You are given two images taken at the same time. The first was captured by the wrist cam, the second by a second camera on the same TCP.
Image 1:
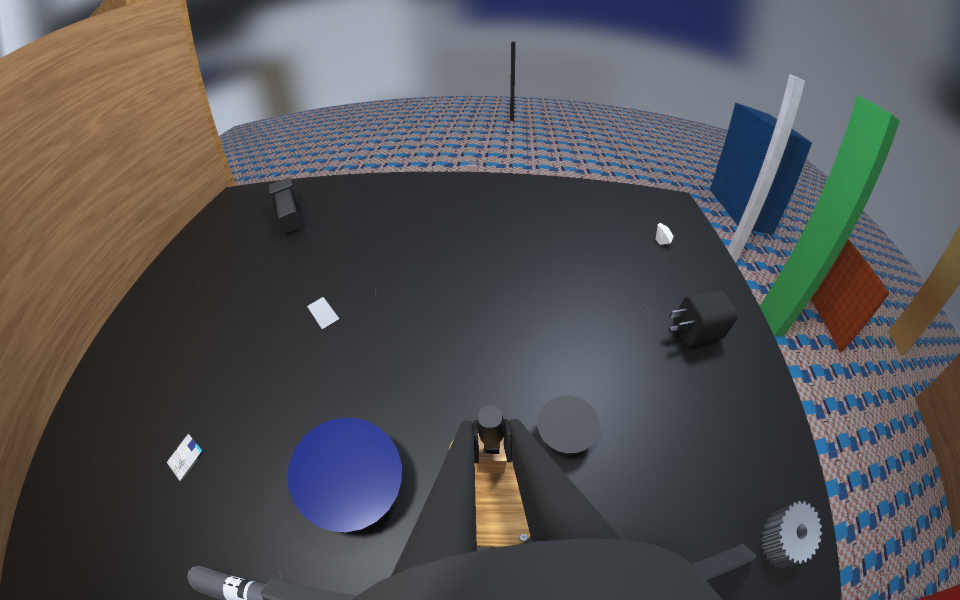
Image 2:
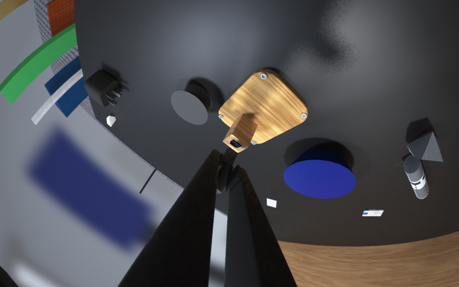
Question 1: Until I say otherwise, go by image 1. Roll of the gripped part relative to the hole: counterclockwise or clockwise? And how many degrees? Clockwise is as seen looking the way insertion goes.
5 degrees counterclockwise
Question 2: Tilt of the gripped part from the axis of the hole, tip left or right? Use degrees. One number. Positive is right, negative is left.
2
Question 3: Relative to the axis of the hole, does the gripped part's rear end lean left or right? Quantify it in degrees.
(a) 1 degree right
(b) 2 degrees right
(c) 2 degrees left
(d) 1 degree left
c
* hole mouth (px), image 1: (491, 447)
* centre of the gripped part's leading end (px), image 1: (491, 442)
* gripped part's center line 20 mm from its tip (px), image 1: (490, 427)
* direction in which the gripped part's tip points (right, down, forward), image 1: [0.05, 0.69, 0.72]
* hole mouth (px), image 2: (235, 144)
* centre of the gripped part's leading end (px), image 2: (231, 151)
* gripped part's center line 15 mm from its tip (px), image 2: (223, 168)
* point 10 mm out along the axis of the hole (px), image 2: (229, 154)
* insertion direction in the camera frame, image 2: [0.40, -0.74, 0.53]
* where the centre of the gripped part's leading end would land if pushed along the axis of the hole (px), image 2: (235, 144)
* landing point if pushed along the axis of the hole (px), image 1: (491, 447)
